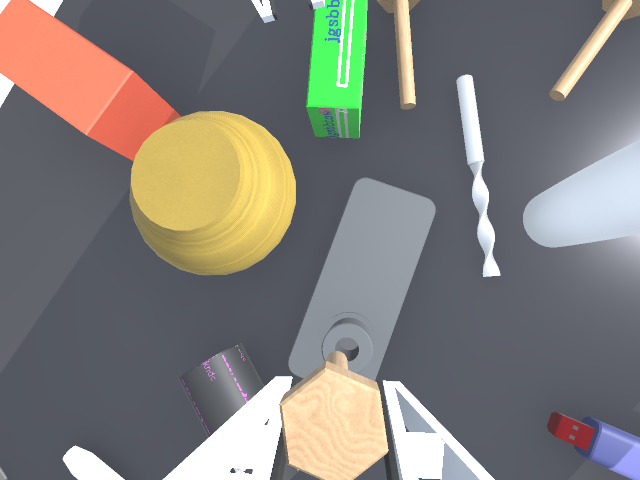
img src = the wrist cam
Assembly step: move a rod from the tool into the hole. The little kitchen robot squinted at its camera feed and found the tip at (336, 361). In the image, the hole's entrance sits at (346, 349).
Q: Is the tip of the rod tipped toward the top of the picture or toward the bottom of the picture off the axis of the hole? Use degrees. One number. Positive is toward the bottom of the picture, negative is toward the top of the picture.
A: -2

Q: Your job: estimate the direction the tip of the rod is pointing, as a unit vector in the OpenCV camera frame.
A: [0.05, 0.08, 1.00]

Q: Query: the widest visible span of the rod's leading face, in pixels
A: 22 px

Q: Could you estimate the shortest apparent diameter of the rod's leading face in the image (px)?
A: 21 px

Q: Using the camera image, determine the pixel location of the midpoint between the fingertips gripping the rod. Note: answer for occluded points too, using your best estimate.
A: (337, 388)

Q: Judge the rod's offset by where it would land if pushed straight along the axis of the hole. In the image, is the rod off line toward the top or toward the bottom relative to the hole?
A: Toward the bottom

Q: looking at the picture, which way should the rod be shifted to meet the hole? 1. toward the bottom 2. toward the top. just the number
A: 2

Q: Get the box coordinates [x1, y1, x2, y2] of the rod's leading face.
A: [326, 350, 347, 372]

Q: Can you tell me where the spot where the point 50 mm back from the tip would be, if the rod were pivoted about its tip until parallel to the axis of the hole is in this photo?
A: (319, 413)

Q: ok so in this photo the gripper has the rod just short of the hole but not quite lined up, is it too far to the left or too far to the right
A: too far to the left

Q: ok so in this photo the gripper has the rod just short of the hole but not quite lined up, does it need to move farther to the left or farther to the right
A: farther to the right

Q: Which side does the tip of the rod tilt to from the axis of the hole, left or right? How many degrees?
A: Left, 3°

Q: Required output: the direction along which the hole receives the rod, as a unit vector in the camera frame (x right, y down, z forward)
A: [0.10, 0.11, 0.99]

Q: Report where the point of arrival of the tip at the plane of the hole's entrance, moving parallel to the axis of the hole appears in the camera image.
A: (339, 353)

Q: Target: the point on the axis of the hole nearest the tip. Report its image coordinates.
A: (345, 357)

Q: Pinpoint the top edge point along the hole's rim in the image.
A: (346, 337)
